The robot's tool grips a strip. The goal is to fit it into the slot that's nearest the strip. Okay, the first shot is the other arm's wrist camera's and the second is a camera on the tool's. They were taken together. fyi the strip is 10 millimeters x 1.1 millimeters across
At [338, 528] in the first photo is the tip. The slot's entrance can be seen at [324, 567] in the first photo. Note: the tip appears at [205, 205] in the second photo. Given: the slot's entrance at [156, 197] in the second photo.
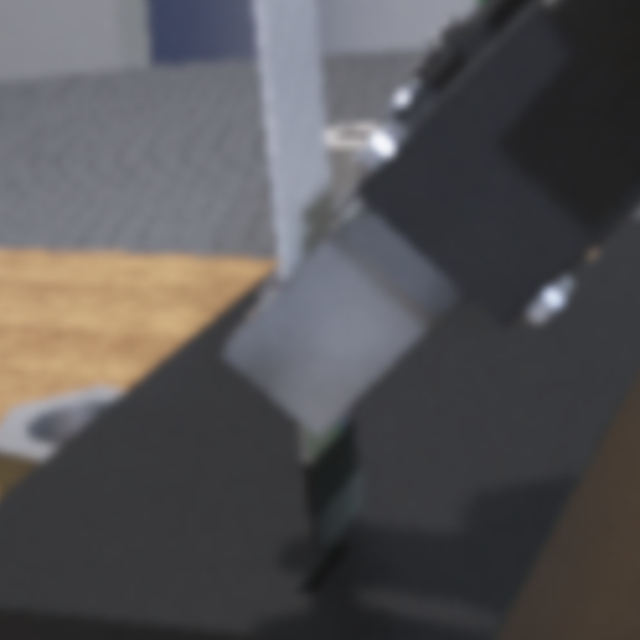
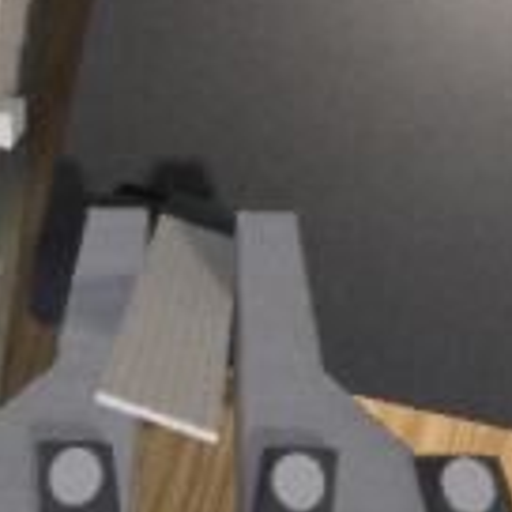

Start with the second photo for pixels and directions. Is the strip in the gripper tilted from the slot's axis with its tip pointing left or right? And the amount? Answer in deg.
right, 4°
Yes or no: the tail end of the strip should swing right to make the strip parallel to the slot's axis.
yes
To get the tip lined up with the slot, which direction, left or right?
left
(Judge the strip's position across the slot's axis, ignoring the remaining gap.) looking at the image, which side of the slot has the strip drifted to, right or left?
right
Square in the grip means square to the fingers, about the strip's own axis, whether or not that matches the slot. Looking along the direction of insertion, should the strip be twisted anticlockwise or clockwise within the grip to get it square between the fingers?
anticlockwise
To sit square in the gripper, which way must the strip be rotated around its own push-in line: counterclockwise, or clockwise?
It must be rotated counterclockwise, by 16 degrees.
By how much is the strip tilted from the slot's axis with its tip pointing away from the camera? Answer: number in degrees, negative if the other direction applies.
1
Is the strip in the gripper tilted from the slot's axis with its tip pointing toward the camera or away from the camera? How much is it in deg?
away, 1°
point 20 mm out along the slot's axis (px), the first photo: [307, 373]
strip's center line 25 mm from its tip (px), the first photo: [313, 296]
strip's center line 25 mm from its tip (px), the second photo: [189, 276]
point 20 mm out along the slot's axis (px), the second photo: [149, 252]
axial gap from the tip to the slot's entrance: 1.0 mm
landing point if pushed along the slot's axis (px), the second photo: [205, 202]
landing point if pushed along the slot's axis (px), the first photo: [339, 537]
